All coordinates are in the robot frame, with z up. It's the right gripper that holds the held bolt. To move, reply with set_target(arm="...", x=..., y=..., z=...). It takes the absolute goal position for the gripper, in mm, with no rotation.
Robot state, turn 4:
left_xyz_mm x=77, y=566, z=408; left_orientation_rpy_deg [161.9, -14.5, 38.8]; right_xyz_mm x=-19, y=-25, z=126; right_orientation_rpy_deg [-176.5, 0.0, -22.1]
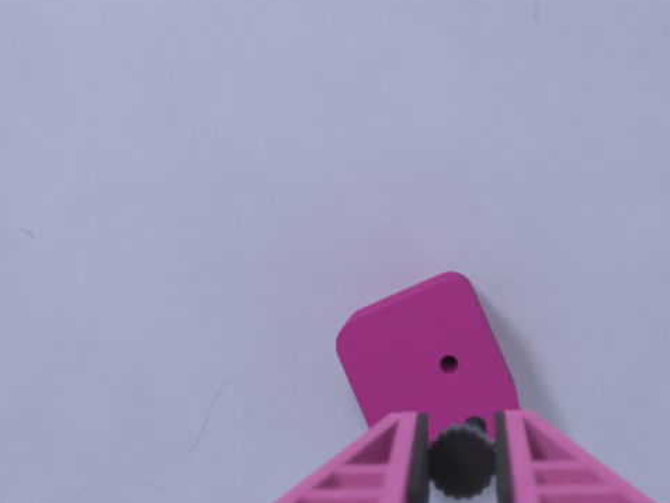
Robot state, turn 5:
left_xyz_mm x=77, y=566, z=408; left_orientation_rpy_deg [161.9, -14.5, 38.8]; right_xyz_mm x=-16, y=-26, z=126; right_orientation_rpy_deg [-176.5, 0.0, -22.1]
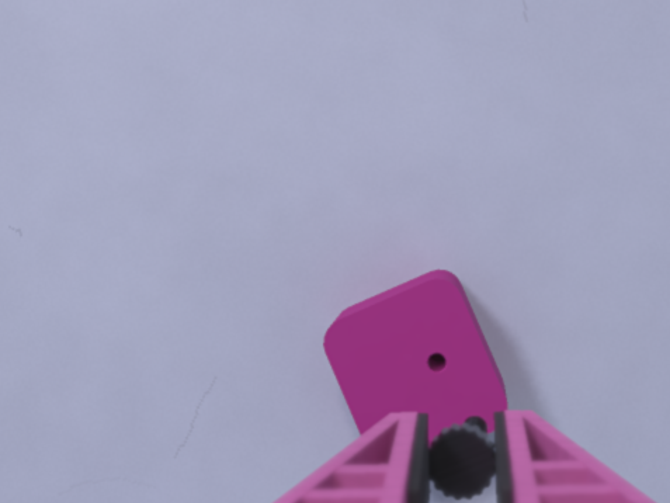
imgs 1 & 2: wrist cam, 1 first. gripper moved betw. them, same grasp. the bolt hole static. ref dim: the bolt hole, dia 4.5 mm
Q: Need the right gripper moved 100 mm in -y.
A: set_target(arm="right", x=-16, y=-126, z=126)
